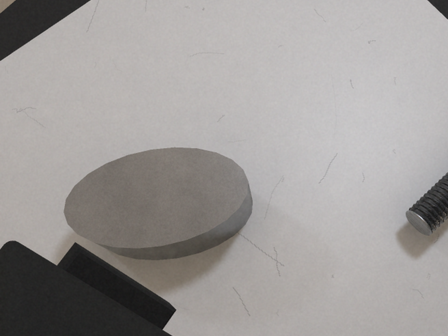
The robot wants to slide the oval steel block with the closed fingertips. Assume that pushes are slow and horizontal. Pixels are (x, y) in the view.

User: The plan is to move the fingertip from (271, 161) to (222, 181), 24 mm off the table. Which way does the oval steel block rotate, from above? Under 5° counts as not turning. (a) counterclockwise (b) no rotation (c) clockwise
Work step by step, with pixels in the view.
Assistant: In the view, it goes mostly left.
The center of mass is at (165, 206).
The push's line passes through the center of mass.
Pushing left, through the center of mass, slides it with almost no turn.
Answer: b
